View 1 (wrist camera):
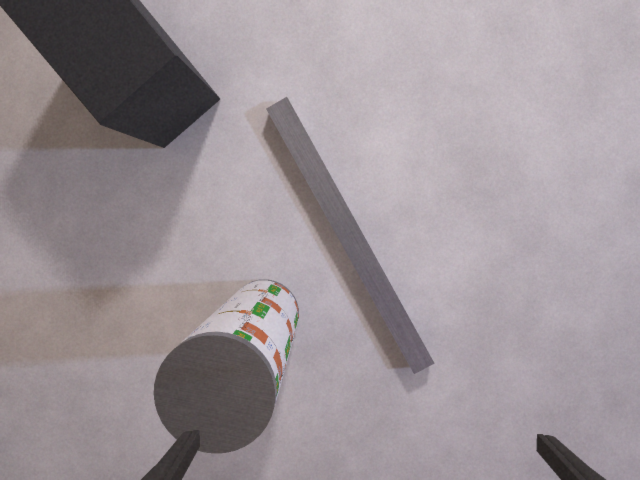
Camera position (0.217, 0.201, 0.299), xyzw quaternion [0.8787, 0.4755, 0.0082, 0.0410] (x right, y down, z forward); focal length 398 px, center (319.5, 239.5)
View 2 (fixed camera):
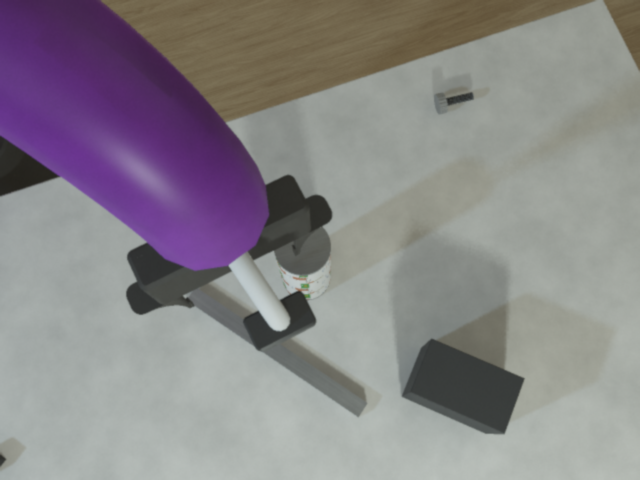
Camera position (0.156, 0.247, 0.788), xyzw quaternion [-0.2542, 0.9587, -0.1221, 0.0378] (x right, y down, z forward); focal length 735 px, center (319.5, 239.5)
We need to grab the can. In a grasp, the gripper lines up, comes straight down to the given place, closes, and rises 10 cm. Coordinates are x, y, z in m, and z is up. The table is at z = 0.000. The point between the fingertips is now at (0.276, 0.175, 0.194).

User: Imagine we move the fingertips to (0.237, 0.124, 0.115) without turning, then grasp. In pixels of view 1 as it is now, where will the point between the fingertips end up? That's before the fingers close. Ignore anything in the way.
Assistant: (216, 332)

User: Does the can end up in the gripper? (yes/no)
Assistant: no

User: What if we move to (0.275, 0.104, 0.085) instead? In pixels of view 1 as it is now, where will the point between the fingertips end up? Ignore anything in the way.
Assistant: (239, 390)

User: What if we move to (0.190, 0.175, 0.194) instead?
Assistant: (188, 174)

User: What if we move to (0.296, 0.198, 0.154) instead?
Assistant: (436, 388)

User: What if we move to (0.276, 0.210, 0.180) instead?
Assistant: (460, 354)
